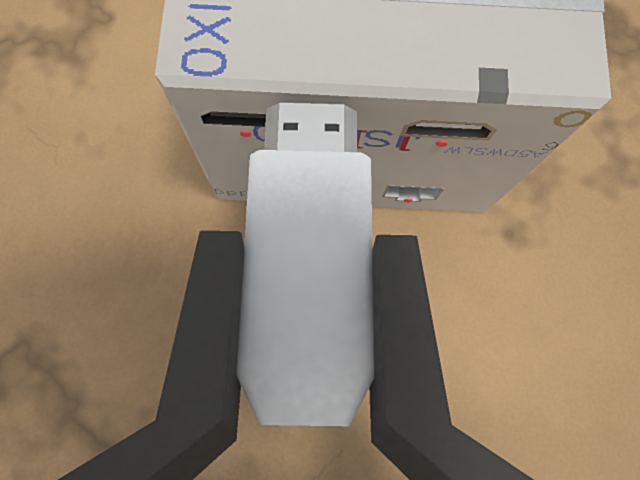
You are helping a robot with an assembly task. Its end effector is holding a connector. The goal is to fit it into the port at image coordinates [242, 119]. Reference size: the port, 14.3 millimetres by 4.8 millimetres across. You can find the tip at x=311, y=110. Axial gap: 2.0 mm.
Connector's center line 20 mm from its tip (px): x=308, y=231
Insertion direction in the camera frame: [0.04, -0.97, 0.25]
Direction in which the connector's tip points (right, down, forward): [0.02, -0.95, 0.32]
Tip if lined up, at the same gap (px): x=241, y=130
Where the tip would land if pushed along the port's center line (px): x=312, y=98
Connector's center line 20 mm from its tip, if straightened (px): x=305, y=234
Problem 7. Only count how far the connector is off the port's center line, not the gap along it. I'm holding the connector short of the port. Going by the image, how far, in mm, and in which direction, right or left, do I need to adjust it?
11.1 mm, left
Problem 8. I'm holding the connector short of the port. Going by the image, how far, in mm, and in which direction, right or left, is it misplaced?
11.1 mm, right
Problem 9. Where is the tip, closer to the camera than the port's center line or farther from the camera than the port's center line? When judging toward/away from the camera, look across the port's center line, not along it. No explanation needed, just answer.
Closer
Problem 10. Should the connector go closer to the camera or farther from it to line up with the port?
Farther
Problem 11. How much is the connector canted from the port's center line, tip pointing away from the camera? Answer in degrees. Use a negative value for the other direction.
5
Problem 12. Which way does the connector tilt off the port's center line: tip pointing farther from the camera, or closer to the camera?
Farther
